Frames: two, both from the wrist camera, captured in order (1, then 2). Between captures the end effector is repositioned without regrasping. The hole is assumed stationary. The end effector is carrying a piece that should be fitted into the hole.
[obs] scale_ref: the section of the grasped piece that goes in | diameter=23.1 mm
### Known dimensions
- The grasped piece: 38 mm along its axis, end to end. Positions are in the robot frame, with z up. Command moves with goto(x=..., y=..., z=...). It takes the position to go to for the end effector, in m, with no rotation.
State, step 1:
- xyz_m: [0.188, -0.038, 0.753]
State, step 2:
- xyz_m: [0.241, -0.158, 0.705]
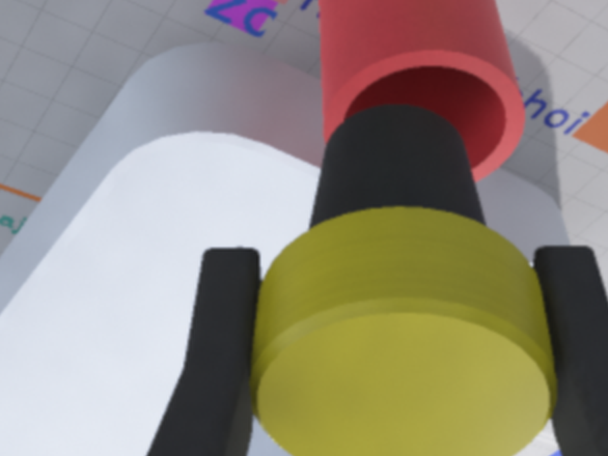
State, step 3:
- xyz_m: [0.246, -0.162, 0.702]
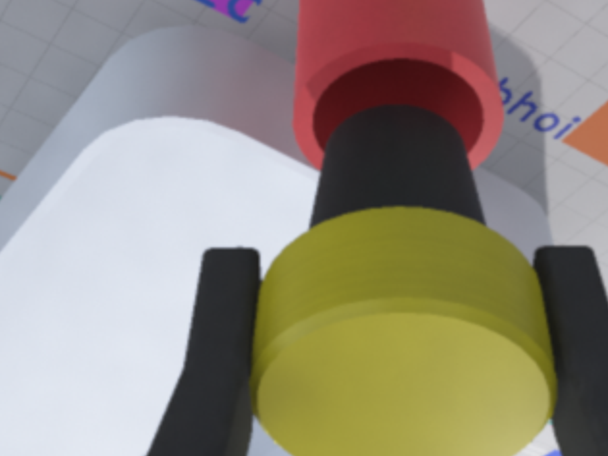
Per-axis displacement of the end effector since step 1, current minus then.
[0.058, -0.124, -0.051]

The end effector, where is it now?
[0.246, -0.162, 0.702]

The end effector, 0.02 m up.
goto(x=0.246, y=-0.162, z=0.722)
